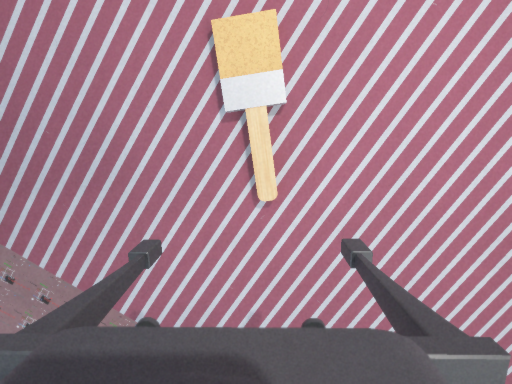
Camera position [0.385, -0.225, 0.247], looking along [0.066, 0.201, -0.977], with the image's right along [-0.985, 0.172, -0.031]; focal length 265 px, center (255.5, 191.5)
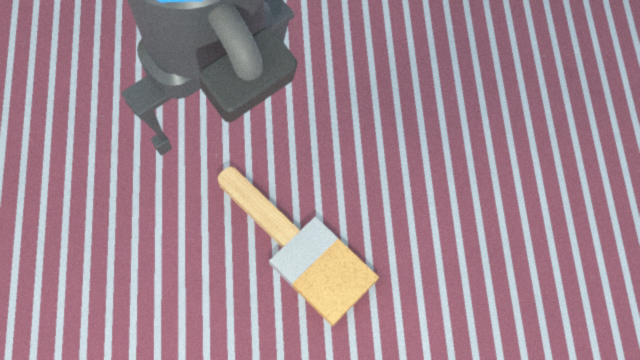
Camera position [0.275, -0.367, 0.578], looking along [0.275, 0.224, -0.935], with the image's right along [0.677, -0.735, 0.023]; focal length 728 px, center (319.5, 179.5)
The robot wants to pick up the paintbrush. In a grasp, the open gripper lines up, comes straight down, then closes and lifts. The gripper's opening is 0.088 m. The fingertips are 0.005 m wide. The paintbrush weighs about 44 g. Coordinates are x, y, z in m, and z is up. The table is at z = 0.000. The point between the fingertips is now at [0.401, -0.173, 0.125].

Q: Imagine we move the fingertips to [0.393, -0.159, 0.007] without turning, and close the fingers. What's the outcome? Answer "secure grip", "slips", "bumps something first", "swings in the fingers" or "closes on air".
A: closes on air

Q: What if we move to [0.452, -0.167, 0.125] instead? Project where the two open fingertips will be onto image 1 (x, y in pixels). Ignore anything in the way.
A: [69, 274] and [240, 273]
